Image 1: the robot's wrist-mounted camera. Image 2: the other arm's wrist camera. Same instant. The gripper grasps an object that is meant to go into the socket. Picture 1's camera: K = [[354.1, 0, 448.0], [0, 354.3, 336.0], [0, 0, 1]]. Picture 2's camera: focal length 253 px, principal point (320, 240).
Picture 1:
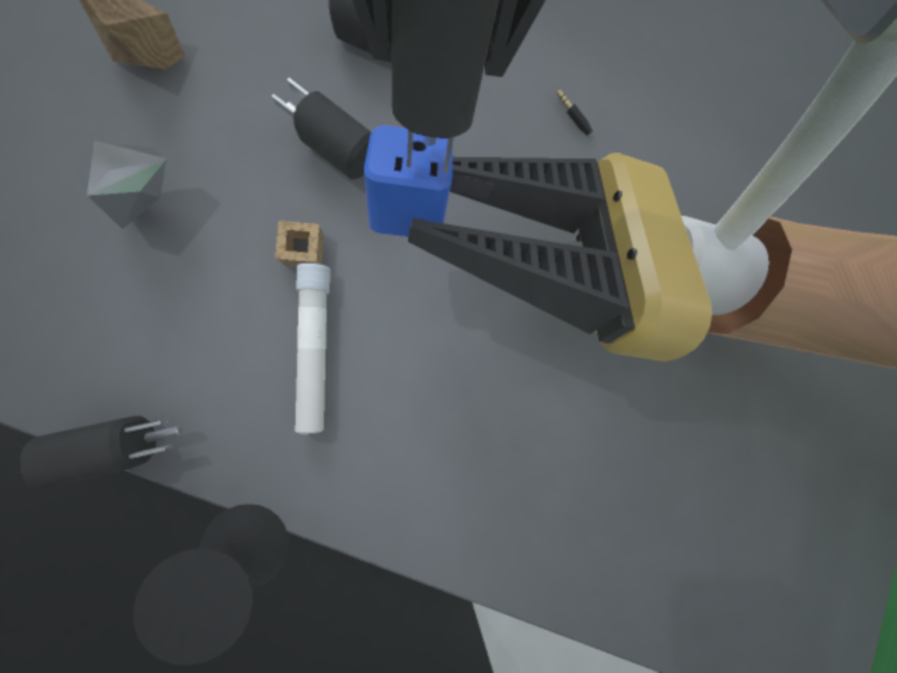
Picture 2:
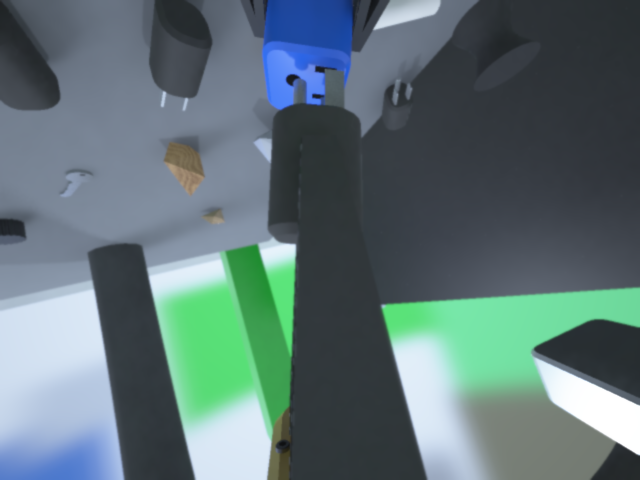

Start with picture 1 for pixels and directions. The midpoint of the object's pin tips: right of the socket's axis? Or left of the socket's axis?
right
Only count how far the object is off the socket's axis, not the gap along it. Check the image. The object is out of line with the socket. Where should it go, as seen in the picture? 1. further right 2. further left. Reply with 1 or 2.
2
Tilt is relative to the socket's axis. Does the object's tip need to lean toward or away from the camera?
It needs to lean toward the camera.
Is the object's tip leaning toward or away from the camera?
It's leaning away from the camera.
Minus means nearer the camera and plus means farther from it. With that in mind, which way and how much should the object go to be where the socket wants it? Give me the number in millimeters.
+2.5 mm
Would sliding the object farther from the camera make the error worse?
No
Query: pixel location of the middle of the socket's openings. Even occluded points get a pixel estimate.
(417, 156)
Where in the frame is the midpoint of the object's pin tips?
(428, 153)
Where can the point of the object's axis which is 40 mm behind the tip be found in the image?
(442, 16)
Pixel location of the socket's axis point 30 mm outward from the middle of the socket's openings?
(423, 65)
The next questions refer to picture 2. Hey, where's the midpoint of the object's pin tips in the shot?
(317, 84)
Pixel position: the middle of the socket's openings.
(309, 82)
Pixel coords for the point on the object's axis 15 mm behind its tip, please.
(316, 122)
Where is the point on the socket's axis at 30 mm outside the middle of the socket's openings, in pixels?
(304, 157)
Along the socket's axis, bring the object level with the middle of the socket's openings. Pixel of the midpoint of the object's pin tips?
(317, 75)
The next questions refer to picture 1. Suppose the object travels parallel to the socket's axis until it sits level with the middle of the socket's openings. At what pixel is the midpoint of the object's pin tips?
(427, 163)
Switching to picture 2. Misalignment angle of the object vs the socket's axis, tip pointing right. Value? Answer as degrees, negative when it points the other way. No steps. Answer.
-2
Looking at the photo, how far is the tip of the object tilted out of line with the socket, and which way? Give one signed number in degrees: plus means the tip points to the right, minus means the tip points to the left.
-2°
